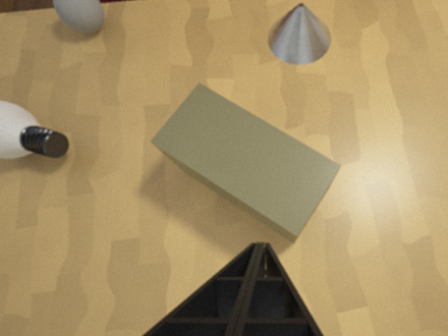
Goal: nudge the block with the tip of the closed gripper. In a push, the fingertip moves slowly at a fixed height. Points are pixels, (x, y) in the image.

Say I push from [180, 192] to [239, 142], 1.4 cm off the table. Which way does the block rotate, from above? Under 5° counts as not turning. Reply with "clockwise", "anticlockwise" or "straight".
clockwise
